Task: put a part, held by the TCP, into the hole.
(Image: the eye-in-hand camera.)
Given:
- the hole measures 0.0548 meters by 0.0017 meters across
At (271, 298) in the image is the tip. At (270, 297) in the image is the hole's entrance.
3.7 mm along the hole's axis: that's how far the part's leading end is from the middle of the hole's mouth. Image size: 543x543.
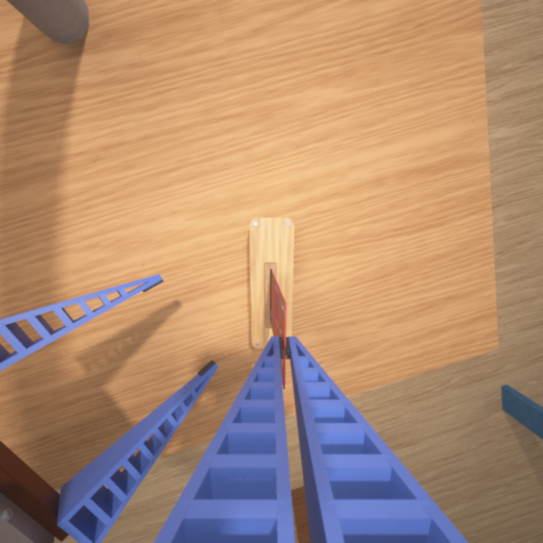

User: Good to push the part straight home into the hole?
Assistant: Yes. It's lined up and straight, so push it straight in.
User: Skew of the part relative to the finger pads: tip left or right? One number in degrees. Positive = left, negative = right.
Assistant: 5
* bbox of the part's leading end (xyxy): [270, 271, 271, 323]
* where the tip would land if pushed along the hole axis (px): (271, 296)
